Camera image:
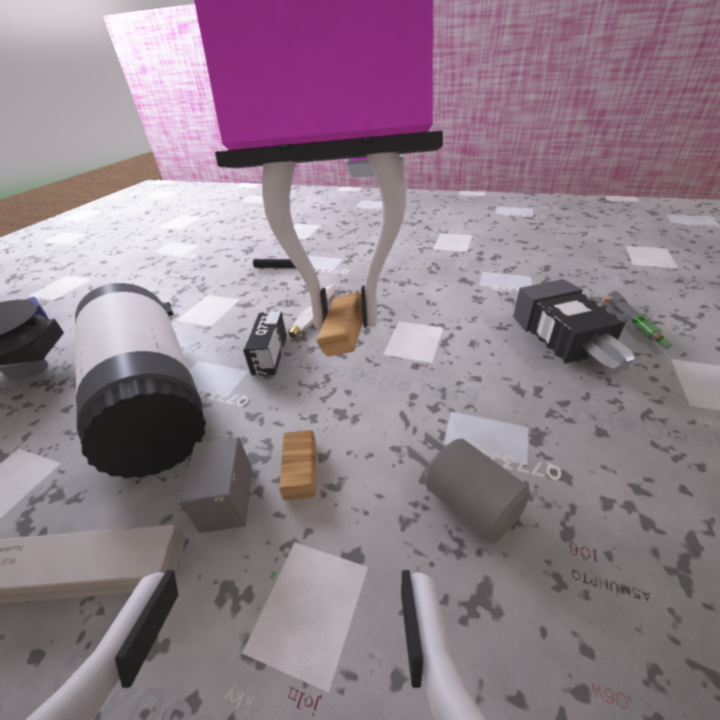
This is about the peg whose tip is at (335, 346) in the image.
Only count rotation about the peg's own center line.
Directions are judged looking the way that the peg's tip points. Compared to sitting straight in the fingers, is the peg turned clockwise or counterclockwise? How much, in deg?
clockwise, 19 degrees
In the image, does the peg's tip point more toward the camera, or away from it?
toward
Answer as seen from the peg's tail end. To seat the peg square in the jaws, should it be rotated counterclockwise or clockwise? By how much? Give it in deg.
counterclockwise, 19 degrees
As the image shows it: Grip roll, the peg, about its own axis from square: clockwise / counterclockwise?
counterclockwise
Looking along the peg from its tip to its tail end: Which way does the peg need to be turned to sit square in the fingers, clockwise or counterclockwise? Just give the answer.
clockwise
